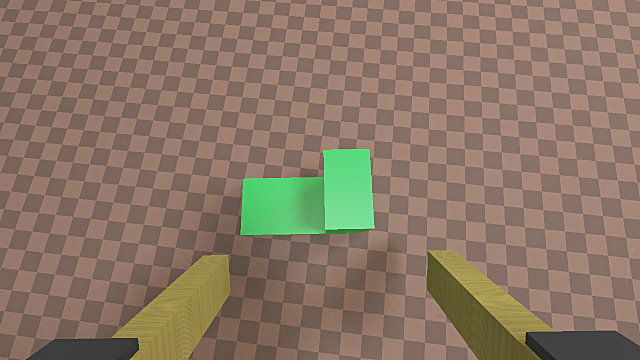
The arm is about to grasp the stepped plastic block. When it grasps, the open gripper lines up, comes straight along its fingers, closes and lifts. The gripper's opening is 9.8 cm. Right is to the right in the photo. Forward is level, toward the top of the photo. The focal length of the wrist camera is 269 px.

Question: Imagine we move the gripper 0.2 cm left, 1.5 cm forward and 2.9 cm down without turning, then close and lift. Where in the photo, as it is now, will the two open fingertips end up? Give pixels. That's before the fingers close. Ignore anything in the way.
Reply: (245, 242) and (404, 238)

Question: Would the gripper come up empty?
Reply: No.

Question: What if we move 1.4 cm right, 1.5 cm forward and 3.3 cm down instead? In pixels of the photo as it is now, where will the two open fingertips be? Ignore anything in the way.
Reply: (271, 242) and (427, 239)

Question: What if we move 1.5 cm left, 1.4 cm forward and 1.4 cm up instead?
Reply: (188, 245) and (401, 241)
